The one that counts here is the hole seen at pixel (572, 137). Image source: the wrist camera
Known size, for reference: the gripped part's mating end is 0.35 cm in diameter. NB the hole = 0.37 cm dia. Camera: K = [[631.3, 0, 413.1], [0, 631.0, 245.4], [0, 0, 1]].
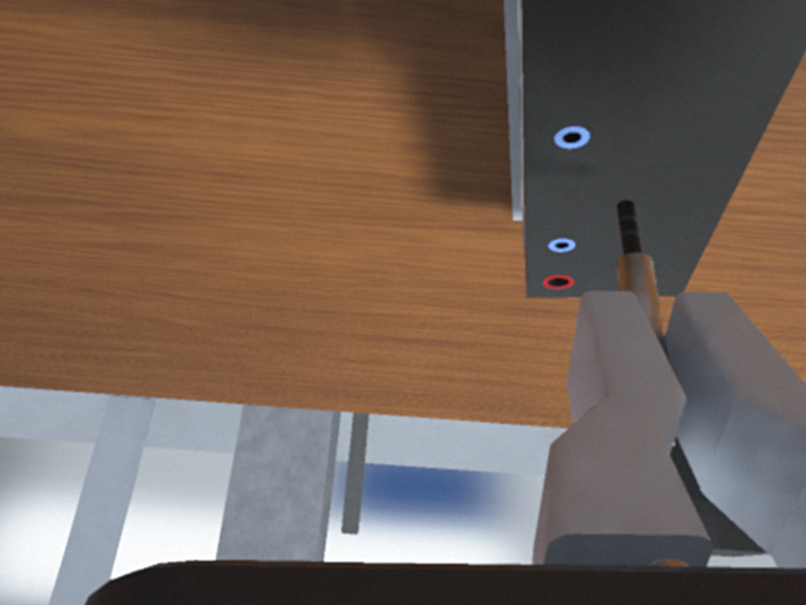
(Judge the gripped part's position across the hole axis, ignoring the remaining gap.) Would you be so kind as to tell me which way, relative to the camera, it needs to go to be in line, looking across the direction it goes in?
Toward the camera

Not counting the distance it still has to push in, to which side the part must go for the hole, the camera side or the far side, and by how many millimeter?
To the camera side, 14.6 mm.

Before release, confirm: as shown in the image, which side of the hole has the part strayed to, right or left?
Right

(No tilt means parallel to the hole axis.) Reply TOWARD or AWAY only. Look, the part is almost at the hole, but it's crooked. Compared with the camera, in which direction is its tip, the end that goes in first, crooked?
AWAY
